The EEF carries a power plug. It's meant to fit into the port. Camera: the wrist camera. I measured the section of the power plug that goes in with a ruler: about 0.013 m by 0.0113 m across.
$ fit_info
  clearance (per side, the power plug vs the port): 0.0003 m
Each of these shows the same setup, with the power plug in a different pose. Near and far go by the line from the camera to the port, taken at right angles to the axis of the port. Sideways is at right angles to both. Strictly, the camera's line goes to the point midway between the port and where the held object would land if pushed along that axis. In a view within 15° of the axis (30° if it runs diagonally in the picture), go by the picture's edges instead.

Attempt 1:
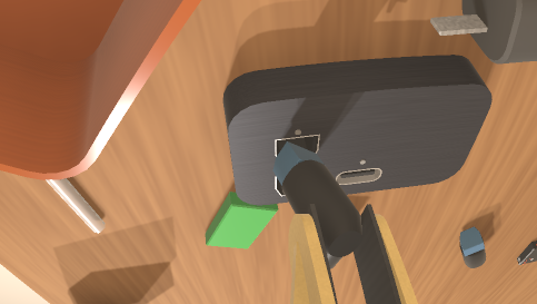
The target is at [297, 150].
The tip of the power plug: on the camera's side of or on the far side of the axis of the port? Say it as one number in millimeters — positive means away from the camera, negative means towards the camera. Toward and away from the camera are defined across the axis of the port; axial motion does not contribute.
2

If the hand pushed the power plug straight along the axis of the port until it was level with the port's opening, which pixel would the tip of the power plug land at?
[291, 156]

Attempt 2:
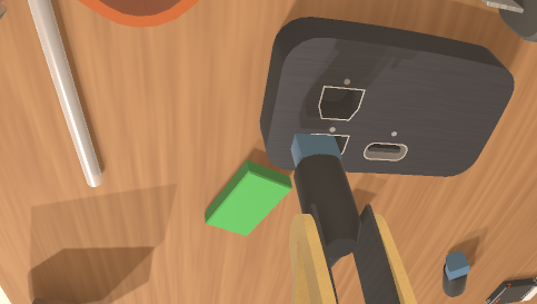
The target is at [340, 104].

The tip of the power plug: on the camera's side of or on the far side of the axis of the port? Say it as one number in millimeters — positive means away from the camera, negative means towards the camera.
5

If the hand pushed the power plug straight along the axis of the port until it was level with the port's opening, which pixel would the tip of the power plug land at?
[305, 131]

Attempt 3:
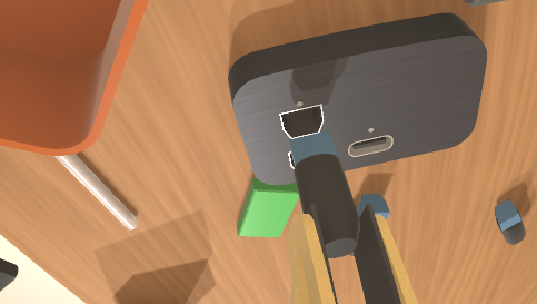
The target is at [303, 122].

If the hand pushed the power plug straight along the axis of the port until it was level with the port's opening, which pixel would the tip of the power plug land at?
[302, 122]
